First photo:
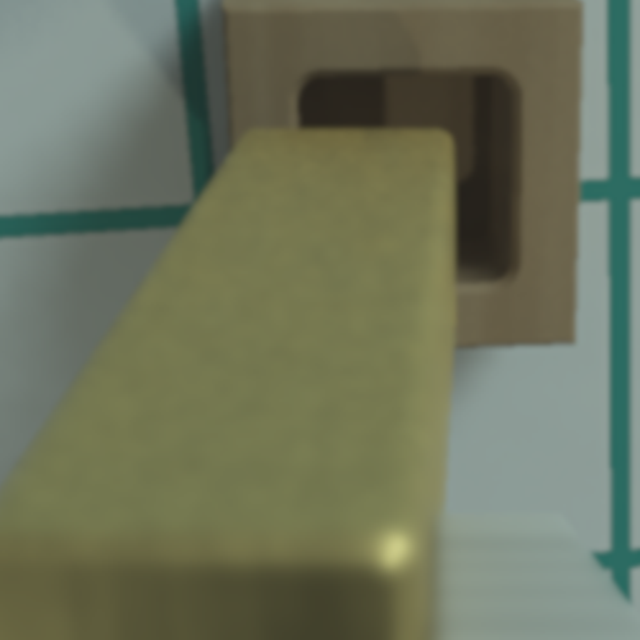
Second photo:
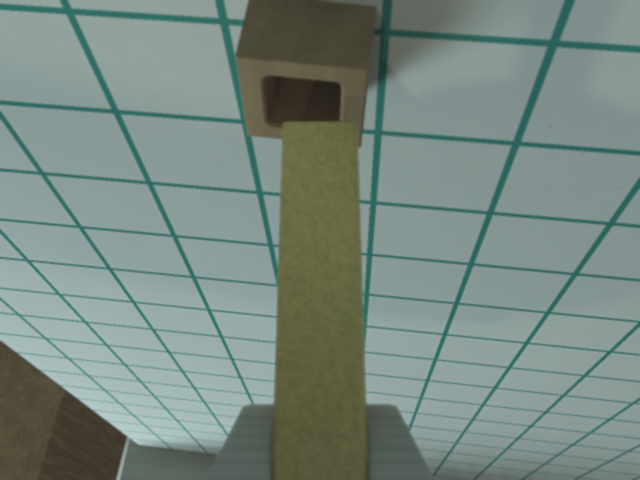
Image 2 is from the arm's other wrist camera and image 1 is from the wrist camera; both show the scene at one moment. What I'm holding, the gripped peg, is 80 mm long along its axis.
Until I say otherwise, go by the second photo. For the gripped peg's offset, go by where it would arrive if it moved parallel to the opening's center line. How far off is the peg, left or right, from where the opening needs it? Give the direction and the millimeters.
5 mm right

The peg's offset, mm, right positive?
5 mm
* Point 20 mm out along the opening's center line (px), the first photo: (429, 243)
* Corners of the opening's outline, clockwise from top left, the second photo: (262, 76), (341, 84), (339, 132), (267, 125)
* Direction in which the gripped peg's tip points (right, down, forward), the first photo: [0.00, -0.36, 0.93]
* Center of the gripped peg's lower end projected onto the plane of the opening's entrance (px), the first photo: (343, 201)
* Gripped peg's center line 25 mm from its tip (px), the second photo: (319, 236)
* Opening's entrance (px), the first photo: (407, 184)
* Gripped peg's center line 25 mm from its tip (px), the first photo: (322, 323)
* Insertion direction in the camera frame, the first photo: [-0.12, -0.37, 0.92]
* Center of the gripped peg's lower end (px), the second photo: (319, 141)

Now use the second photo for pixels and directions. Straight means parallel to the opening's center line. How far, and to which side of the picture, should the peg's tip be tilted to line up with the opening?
7° to the right
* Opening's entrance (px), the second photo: (302, 105)
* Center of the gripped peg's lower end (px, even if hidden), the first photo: (349, 232)
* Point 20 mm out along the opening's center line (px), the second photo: (291, 174)

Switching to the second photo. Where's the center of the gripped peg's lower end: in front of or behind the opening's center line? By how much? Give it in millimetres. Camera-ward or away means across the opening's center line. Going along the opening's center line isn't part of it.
2 mm in front

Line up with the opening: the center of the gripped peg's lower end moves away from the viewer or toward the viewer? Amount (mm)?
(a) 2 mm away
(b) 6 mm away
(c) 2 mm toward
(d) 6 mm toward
a
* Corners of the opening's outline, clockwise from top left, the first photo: (296, 78), (514, 74), (512, 284), (304, 290)
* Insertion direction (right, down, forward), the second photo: [0.12, -0.88, 0.46]
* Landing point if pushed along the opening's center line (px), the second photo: (325, 104)

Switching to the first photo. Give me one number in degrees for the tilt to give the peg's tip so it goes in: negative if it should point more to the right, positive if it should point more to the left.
+7°

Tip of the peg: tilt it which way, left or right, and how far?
7° to the left
